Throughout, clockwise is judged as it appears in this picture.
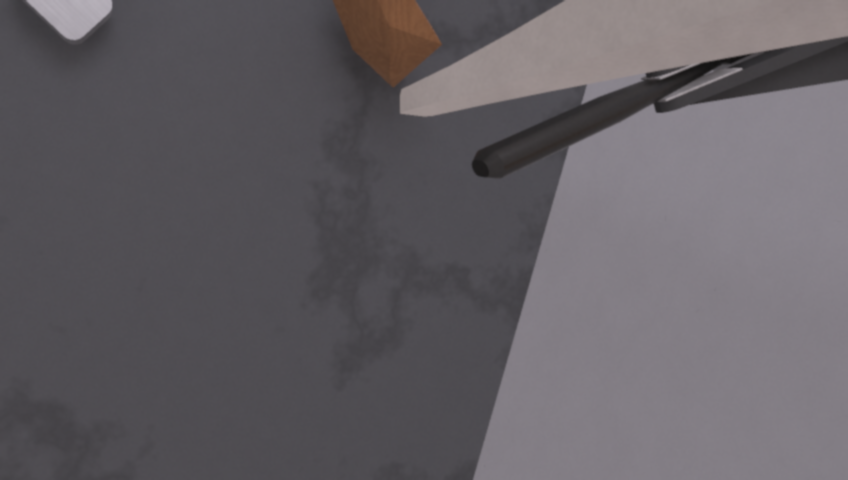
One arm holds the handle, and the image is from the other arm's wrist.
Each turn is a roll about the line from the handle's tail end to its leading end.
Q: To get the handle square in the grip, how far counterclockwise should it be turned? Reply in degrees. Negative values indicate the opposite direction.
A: 7
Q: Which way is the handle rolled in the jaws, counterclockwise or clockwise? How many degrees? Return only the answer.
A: 7 deg clockwise
